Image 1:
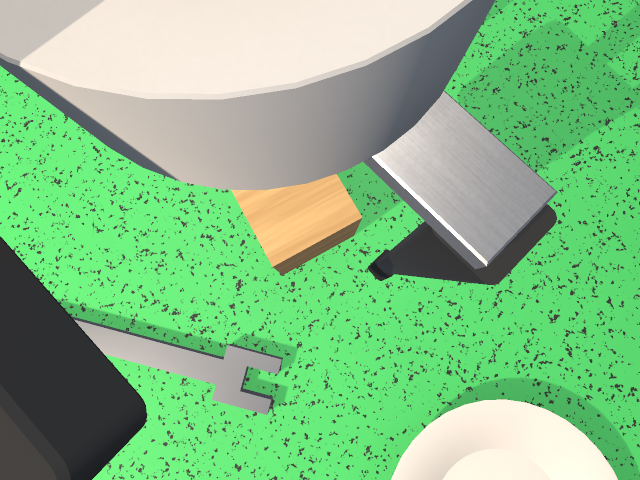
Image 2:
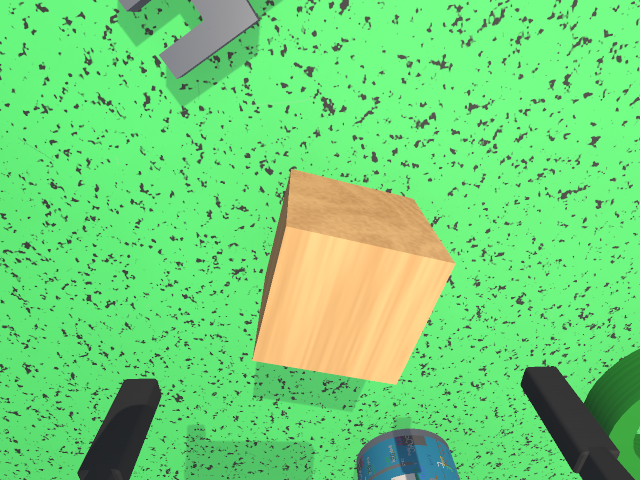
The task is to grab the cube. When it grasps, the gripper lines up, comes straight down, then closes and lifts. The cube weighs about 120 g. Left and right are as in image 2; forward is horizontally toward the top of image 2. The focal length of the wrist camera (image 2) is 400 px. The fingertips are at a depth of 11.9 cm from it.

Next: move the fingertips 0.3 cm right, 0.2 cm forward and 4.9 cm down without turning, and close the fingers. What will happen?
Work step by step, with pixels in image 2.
Open fingertips: (206, 286) and (472, 280)
Their height above the table: 3.9 cm
Way in: clear.
The fingers overlap it by 2.0 cm from their tips.
Width at the pads: 6.2 cm
Once gripped, the pads press on it about 15° from head-on.
Weight: about 120 g
Center of mass: (341, 271), 0.0 cm horizontally from the middle of where it's gripped
The pads can hold that.
Answer: It's held firmly, and lifts cleanly.

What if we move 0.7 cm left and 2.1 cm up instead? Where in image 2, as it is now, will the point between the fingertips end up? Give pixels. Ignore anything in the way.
(321, 446)

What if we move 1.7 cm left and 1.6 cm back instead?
(286, 419)
